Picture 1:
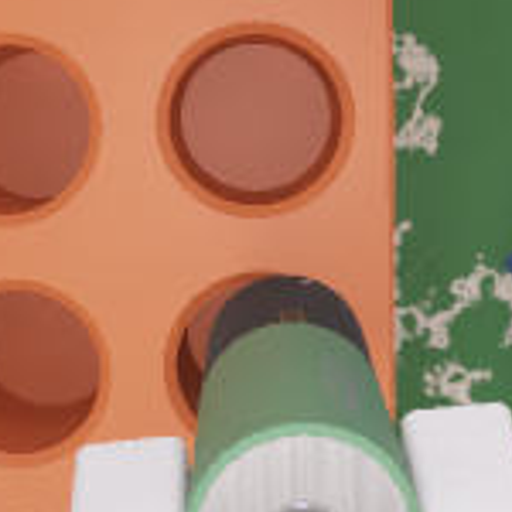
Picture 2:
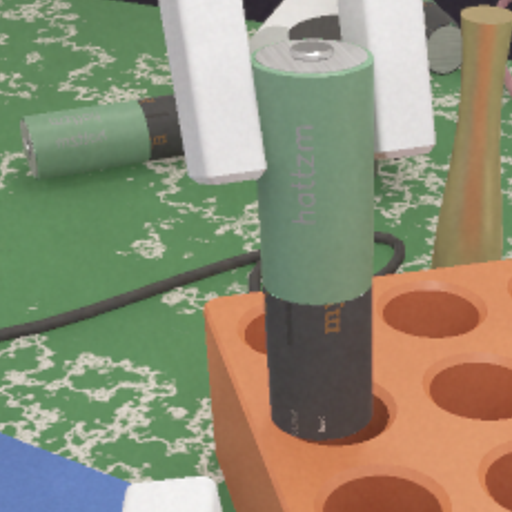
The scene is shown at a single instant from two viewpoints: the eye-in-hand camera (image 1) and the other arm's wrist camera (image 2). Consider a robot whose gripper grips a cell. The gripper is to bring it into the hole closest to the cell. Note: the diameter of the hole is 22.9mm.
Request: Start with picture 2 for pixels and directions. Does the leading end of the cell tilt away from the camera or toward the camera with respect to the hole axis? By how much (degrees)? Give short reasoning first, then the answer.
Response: Leading end at [321, 414]
50 mm back along its center line: [315, 173]
If it were straight, that would be at [320, 180]
The difference has a component of 7.5 px away from the camera
At about 2.44 px/mm, that's 7.5 / 2.44 = 3.1 mm
Its rear end leans asin(3.1 / 50) = 4° that way, so its leading end points toward the camera
=> Toward, 4°
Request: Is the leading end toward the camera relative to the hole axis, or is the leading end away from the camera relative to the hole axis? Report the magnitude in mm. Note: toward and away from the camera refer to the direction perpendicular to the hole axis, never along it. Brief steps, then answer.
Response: Leading end at [321, 414], hole at [334, 408]
Gap along the axis ≈ 0.8 mm
Pushed straight in, it lands at [321, 417]
Its miss has a component of 8.8 px toward the camera
Scale that way ≈ 2.8 px/mm
Offset = 8.8 / 2.8 = 3.1 mm
=> Toward, 3.1 mm
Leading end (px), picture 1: [286, 351]
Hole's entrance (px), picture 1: [260, 367]
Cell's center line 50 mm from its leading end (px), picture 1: [297, 467]
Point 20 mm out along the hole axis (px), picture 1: [261, 398]
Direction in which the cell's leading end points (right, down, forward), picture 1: [-0.02, -0.38, 0.93]
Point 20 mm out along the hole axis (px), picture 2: [334, 323]
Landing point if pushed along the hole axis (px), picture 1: [285, 350]
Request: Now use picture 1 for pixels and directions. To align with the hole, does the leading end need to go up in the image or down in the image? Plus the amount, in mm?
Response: Down, 2.4 mm
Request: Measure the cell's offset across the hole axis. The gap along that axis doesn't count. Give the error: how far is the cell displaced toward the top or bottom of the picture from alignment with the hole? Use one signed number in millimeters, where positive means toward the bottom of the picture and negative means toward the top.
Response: -2.4 mm
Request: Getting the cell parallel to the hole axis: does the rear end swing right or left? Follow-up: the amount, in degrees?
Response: 0°
